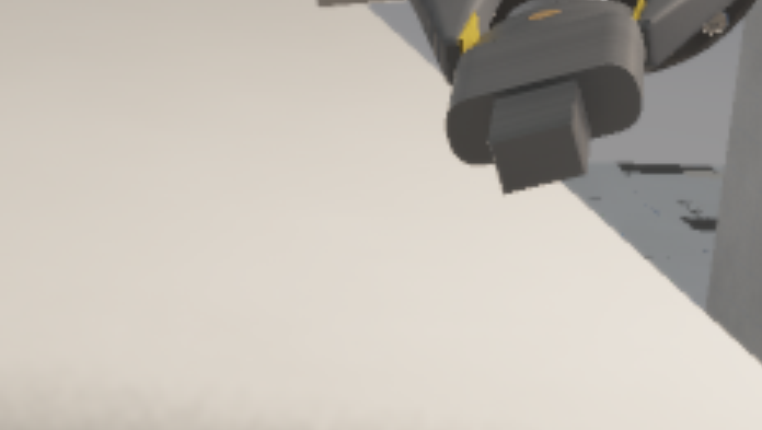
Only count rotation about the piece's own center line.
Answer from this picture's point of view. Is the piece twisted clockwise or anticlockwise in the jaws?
Anticlockwise

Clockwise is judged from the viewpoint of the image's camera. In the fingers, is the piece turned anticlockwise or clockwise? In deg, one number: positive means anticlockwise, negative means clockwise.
9

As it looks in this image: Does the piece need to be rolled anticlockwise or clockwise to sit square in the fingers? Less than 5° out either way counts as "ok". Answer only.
Clockwise

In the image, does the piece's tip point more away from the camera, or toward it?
Toward

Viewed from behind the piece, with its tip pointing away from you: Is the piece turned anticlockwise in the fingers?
No
